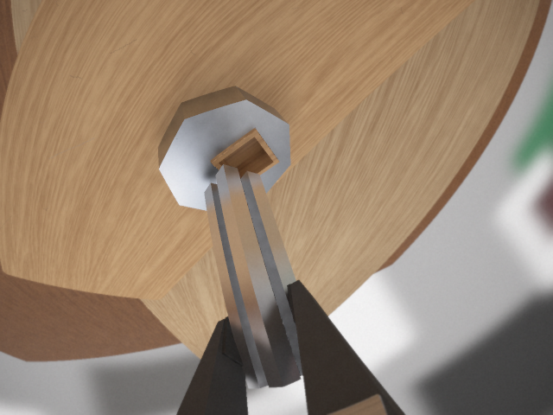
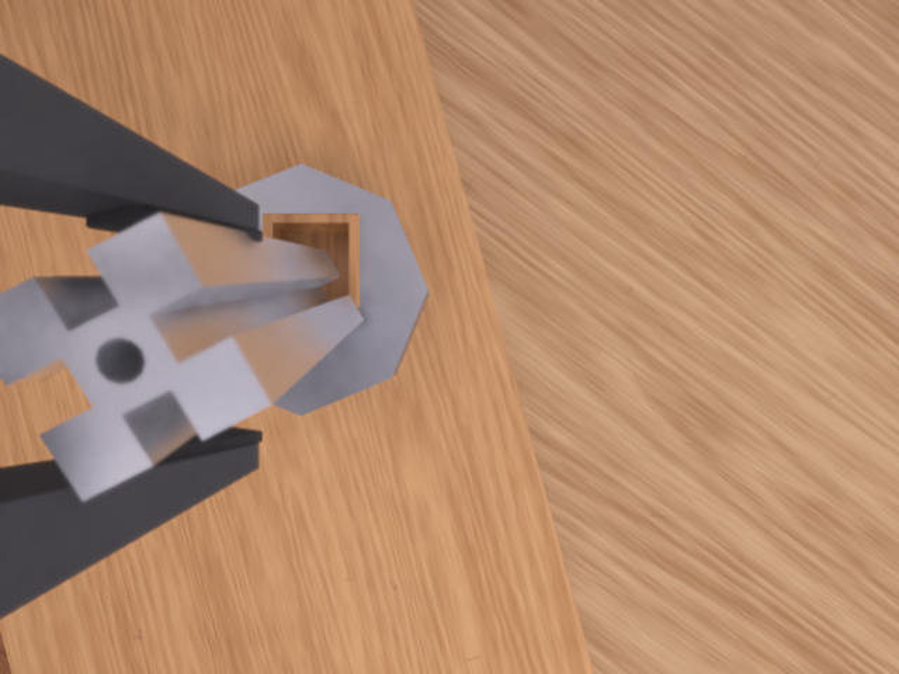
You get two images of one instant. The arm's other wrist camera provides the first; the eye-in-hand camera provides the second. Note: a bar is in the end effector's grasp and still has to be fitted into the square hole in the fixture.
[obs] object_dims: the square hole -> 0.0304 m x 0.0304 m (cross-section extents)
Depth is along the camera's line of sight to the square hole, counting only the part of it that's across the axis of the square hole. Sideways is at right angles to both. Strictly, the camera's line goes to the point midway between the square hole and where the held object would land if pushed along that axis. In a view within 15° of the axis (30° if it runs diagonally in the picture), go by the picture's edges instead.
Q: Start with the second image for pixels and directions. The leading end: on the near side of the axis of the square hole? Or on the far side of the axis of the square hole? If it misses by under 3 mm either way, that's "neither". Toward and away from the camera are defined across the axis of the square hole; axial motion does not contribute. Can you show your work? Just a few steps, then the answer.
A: The second image: leading end at [310, 303], square hole at [310, 260]
The first image: leading end at [231, 183], square hole at [247, 162]
Let g be the gap along the axis, d the offset away from the second image's camera, and s the offset downward in the second image
s ≈ 15.1 mm
In the second image it looks -8.8 mm out along the axis: 0.28 g + 0.95 d - 0.12 s = -8.8
In the first image it looks 8.0 mm out along the axis: 0.67 g - 0.71 d - 0.2 s = 8.0
Solving: g = 6.6 mm, d = -9.3 mm
So: Near side
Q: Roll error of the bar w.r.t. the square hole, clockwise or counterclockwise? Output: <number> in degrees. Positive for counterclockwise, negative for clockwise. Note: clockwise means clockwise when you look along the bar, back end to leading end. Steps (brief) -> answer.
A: Across its leading end, its midline runs from [291, 268] to [329, 337]
Matched to the square hole, that would run from [309, 264] to [311, 341]
So it's rolled about 27° counterclockwise
So: 27
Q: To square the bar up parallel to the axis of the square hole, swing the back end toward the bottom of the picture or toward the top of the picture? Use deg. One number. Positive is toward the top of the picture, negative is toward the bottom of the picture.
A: 6
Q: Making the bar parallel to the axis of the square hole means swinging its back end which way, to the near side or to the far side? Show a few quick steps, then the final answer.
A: Leading end at [310, 303]
50 mm back along its center line: [276, 313]
If it were straight, that would be at [268, 289]
The difference has a component of 17.5 px to the near side
At about 3.46 px/mm, that's 17.5 / 3.46 = 5.1 mm
Its back end leans asin(5.1 / 50) = 6° that way, so its leading end points to the far side
So: Far side
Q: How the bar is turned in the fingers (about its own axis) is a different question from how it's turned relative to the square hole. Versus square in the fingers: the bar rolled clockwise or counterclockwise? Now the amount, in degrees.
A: Counterclockwise, 27°
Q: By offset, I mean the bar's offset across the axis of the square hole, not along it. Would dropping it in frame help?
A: No
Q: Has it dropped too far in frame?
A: Yes
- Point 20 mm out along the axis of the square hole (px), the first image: [256, 180]
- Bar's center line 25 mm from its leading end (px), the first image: [238, 211]
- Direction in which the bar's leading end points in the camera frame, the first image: [-0.29, -0.81, 0.52]
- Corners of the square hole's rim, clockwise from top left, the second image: [272, 222], [348, 222], [348, 298], [272, 298]
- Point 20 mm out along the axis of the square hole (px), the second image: [297, 251]
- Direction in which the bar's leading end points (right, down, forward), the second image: [-0.08, -0.12, 0.99]
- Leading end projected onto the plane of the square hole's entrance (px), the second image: [314, 304]
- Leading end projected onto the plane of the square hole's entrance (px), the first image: [229, 177]
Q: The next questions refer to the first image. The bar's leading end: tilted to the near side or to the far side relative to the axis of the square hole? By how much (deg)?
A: Near side, 4°
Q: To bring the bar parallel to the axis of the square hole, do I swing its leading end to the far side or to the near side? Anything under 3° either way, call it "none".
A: Far side
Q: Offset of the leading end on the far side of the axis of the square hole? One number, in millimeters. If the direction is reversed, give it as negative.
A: 6.0
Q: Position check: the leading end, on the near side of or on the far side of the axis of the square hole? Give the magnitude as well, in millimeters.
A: Far side, 6.0 mm
